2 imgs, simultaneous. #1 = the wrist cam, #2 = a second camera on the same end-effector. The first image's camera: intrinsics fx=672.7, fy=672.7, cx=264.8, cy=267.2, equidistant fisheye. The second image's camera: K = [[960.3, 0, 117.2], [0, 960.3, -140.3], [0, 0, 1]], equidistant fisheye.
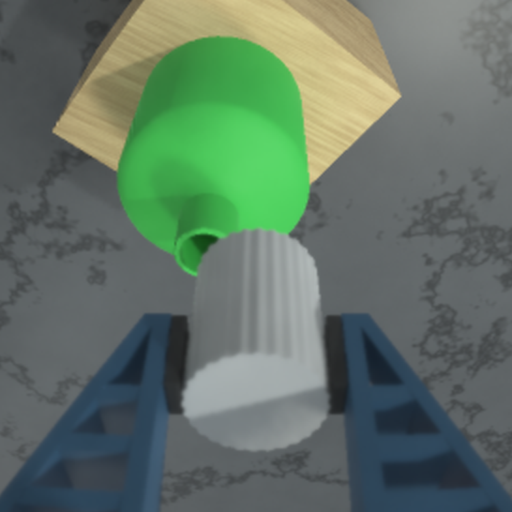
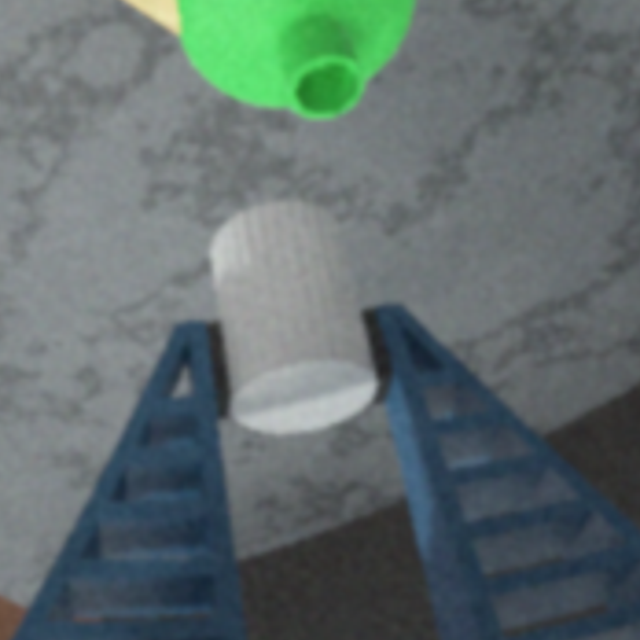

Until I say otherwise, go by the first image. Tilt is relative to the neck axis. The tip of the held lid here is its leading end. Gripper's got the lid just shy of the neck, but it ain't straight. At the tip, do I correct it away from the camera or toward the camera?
Toward

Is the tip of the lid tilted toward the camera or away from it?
away

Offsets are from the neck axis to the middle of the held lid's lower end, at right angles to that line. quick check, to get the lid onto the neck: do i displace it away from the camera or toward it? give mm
away from the camera, 15 mm

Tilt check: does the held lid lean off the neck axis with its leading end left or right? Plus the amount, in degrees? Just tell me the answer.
0 degrees

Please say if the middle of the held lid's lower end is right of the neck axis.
yes

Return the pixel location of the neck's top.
(205, 254)

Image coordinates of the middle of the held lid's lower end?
(257, 278)

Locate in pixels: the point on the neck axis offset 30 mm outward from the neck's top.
(194, 358)

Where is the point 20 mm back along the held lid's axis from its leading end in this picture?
(256, 357)

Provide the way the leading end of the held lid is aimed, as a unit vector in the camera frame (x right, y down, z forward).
[0.00, -0.60, 0.80]

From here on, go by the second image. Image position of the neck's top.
(326, 88)

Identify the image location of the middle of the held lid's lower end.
(276, 243)

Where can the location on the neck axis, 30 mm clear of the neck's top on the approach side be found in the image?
(365, 206)

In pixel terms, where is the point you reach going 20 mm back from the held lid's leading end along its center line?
(294, 343)

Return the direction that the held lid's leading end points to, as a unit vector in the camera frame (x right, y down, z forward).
[-0.02, -0.47, 0.88]

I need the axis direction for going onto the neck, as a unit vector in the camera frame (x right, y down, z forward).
[-0.02, -0.40, 0.92]

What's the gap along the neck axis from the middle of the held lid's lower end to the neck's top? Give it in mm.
23 mm

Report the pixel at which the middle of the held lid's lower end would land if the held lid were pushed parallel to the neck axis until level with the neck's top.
(256, 151)

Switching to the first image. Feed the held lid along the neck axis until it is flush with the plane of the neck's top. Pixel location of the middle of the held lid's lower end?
(258, 202)

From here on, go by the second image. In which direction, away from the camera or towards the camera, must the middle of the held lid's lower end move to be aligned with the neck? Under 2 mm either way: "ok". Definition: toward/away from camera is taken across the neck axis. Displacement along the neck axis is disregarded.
towards

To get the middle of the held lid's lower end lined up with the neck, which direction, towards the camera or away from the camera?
towards
